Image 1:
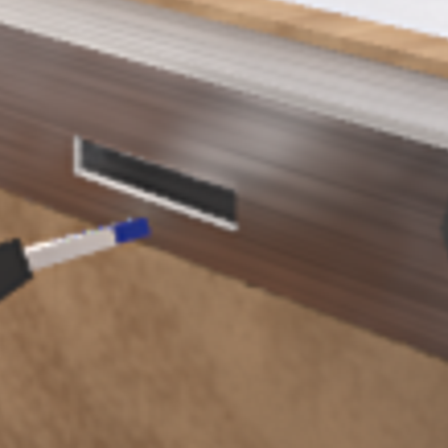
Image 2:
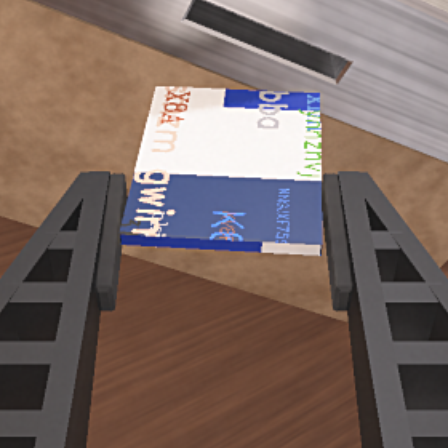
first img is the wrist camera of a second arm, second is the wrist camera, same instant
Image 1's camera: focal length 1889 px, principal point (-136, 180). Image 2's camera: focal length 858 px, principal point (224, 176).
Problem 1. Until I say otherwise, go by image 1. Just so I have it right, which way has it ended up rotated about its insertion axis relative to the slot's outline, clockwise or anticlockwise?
Anticlockwise
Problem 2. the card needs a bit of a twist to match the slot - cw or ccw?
cw
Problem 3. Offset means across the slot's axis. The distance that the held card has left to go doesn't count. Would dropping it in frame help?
No
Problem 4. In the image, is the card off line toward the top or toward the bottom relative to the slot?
Toward the bottom
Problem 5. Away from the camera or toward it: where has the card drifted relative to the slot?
Away from it
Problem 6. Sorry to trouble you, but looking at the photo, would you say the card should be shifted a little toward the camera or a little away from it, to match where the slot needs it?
toward
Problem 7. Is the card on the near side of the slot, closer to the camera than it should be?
No
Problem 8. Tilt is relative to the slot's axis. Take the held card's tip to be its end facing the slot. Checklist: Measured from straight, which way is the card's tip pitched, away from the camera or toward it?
The tip is pitched 5.4° toward the camera.
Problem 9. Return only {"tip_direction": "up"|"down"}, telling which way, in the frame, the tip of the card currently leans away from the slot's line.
{"tip_direction": "down"}
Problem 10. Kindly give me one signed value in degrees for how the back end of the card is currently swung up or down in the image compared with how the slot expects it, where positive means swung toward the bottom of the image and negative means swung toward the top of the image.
-3.1°
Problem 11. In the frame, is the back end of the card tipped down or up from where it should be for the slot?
up
